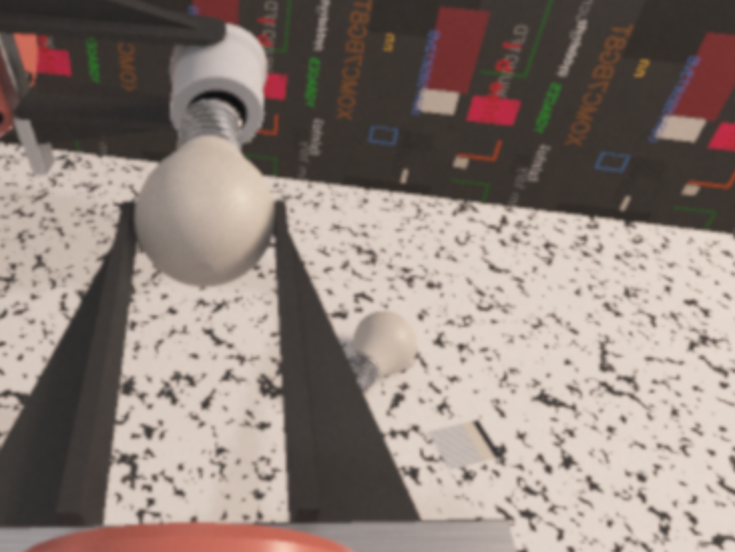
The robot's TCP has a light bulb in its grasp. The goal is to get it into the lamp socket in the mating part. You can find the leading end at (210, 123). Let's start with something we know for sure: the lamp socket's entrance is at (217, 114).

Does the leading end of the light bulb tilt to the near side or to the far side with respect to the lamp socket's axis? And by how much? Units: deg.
Far side, 4°
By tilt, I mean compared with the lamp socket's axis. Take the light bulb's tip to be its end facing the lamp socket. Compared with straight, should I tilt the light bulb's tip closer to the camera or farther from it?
Closer to the camera.
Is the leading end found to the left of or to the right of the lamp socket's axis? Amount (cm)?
Left, 0.17 cm
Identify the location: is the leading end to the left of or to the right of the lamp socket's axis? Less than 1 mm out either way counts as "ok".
Left
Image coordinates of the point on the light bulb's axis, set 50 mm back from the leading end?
(203, 258)
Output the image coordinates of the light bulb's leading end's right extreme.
(238, 125)
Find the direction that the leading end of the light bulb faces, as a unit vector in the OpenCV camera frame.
[-0.01, -0.69, 0.73]
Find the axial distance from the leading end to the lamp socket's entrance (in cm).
0.46 cm
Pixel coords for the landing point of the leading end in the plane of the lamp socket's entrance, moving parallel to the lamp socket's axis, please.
(211, 113)
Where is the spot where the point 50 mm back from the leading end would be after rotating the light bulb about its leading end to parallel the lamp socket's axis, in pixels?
(205, 268)
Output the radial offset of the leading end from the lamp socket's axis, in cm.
0.17 cm
